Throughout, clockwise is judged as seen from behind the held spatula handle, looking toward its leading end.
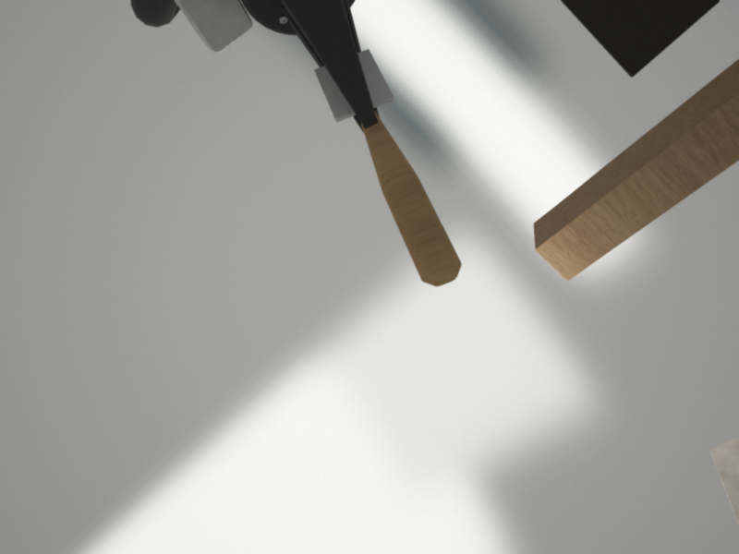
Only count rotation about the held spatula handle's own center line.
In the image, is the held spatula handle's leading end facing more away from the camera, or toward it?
toward
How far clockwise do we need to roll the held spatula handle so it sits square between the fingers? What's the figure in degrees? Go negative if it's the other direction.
7.0
